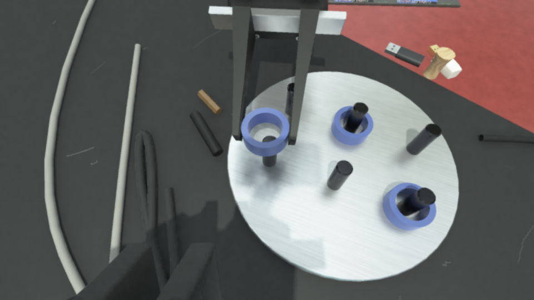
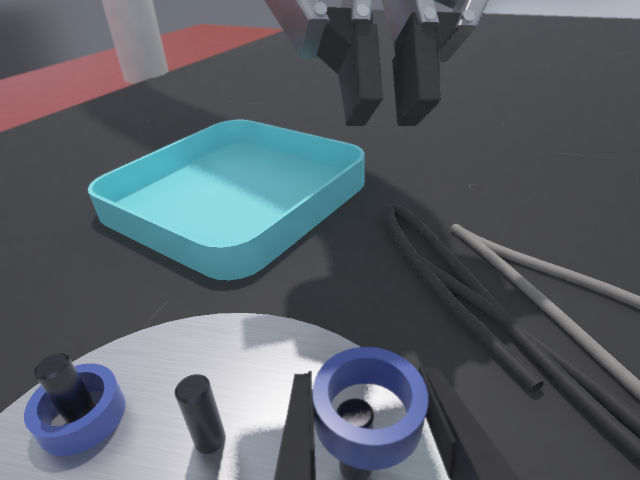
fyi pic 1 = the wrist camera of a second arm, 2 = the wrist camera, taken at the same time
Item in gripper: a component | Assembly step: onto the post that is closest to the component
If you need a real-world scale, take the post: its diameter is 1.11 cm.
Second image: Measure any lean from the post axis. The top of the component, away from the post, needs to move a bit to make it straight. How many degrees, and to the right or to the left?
2° to the left
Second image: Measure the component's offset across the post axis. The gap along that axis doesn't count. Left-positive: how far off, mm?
-4 mm
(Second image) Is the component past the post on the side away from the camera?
No
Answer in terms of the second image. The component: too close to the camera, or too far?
Too close
